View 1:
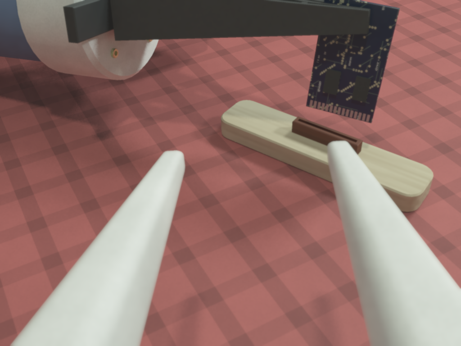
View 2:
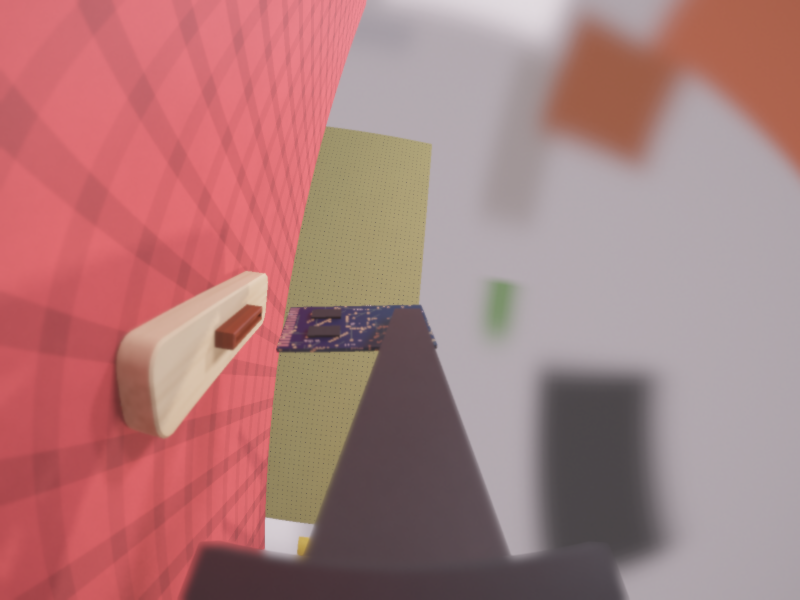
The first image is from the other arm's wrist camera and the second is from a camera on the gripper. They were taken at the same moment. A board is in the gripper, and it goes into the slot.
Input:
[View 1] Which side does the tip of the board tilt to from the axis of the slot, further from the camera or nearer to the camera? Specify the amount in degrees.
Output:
nearer, 8 degrees

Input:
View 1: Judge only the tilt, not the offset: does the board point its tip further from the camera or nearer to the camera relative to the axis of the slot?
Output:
nearer

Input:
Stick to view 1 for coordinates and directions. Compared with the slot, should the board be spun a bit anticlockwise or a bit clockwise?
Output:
clockwise

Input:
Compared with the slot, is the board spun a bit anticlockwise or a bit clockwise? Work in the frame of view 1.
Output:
anticlockwise

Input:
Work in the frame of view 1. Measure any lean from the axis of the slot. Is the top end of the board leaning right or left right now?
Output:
Right

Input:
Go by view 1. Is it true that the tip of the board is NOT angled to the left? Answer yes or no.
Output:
no

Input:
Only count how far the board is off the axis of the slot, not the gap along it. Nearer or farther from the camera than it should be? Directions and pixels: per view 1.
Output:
nearer

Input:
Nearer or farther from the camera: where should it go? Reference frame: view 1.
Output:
farther
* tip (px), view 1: (338, 114)
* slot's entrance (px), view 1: (326, 130)
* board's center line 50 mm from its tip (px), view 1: (359, 10)
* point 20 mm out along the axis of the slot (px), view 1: (330, 95)
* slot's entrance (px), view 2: (250, 325)
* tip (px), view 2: (283, 327)
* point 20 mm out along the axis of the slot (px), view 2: (303, 333)
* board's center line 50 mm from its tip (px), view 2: (417, 324)
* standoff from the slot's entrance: 11.8 mm
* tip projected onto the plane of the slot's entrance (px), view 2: (253, 323)
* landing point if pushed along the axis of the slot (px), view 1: (335, 134)

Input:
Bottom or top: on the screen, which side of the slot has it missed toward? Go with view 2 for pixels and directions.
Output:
top
